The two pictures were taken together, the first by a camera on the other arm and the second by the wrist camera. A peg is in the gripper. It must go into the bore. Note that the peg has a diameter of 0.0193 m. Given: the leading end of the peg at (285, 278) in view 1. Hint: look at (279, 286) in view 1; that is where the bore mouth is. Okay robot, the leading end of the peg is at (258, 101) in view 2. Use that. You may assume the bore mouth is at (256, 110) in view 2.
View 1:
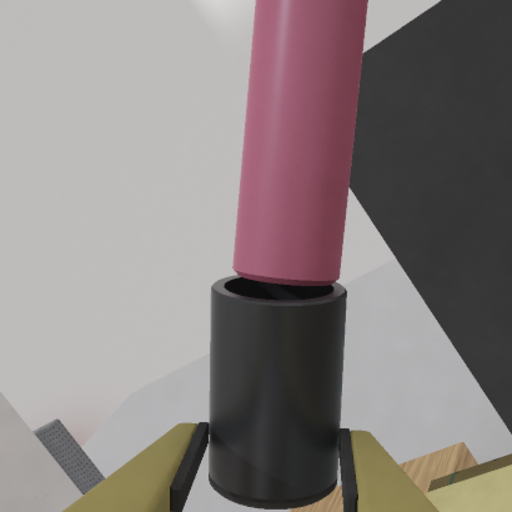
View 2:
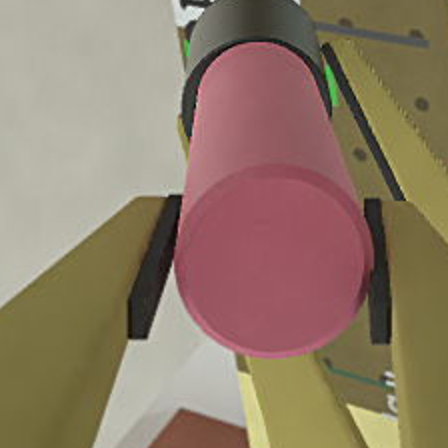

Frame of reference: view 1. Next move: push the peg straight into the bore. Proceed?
Not yet. Tilt the peg's back end 4° left and 6° closer to the camera, pivoting on its tip. Shift the peg 1.1 mm left and 1.6 mm closer to the camera. Then slide it straight in.
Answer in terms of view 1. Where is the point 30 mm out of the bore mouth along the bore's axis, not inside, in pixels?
(284, 114)
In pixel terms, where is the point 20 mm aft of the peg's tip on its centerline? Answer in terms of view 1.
(296, 166)
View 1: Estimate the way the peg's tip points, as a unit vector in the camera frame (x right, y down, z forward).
[-0.09, 0.99, 0.13]
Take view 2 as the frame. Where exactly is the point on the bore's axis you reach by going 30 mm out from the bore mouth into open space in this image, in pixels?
(259, 175)
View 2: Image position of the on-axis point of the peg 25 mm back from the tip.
(261, 132)
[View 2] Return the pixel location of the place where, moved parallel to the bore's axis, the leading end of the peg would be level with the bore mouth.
(258, 99)
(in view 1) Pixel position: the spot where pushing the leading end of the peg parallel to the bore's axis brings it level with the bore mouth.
(285, 284)
